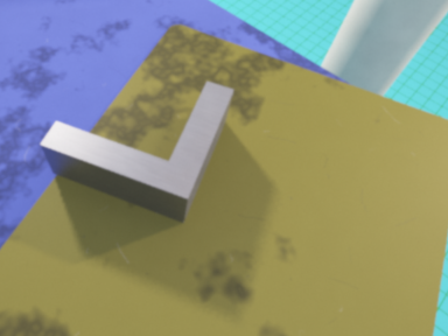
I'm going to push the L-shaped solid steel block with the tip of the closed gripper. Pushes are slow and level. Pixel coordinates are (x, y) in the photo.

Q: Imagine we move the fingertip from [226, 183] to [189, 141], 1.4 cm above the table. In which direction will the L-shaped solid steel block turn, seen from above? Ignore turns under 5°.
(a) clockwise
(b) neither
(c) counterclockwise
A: c
